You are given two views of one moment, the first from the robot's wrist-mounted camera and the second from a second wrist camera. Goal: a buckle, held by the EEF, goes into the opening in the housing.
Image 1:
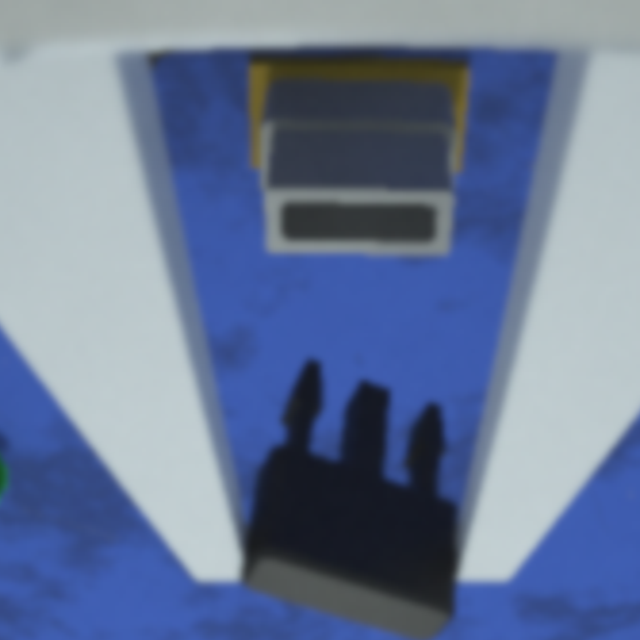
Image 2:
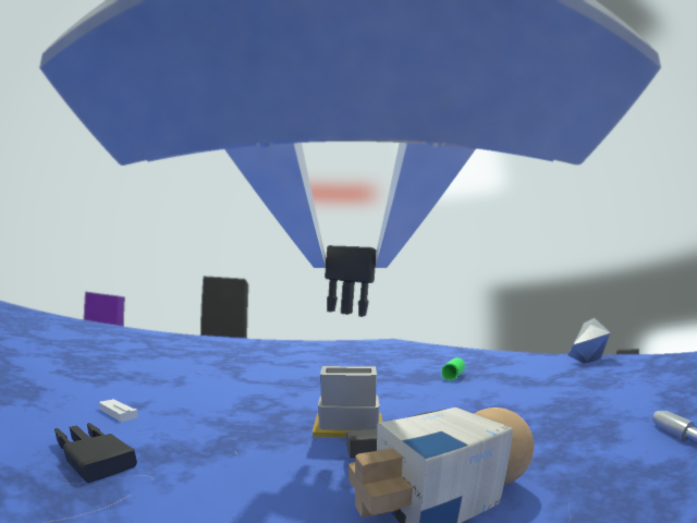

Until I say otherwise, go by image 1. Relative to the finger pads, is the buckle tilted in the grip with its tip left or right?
Right
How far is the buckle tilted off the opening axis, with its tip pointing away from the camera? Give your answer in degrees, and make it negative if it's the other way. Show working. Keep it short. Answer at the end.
If it were straight, the buckle would be seen about 42° from end-on
It's seen about 44° from end-on
Its back end leans 44 - 42 = 2° farther from the camera, so its tip points closer to the camera
=> -2
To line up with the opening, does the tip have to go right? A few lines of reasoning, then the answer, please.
Tip at (367, 395), opening at (358, 222)
Gap along the axis ≈ 30.5 mm
Pushed straight in, it lands at (366, 274)
Its miss has a component of 6.8 px right
Scale that way ≈ 6.02 px/mm
Offset = 6.8 / 6.02 = 1.1 mm
=> No
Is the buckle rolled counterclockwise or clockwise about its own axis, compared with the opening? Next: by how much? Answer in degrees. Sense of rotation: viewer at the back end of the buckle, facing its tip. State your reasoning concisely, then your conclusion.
Across its tip, its midline runs from (300, 371) to (433, 419)
Matched to the opening, that would run from (295, 390) to (440, 400)
So it's rolled about 22° clockwise
=> 22° clockwise
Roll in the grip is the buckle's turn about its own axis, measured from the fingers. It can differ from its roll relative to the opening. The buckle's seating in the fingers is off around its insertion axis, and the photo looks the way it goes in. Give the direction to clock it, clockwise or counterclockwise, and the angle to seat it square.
counterclockwise, 23°
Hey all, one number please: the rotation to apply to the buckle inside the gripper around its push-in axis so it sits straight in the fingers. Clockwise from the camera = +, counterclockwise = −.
-23°
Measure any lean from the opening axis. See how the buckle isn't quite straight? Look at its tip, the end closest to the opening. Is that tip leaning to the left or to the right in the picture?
Right
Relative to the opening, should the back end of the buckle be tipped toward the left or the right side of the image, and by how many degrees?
Toward the right side, 4 degrees
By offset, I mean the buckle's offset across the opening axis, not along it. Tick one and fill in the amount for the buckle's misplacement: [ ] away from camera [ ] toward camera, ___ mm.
Away from camera, 10.8 mm
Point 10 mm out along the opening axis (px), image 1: (359, 257)
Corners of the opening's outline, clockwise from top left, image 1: (279, 201), (438, 204), (435, 243), (280, 241)
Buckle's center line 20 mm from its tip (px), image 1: (358, 495)
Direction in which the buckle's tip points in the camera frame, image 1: [0.08, -0.78, 0.63]
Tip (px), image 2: (346, 313)
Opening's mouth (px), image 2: (348, 370)
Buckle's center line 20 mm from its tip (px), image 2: (349, 279)
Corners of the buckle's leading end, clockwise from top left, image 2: (326, 311), (331, 310), (366, 315), (362, 317)
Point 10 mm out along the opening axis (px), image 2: (348, 354)
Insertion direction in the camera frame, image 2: [0.00, 1.00, 0.00]
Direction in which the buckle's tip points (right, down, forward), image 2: [-0.08, 1.00, -0.04]
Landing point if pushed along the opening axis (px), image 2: (346, 363)
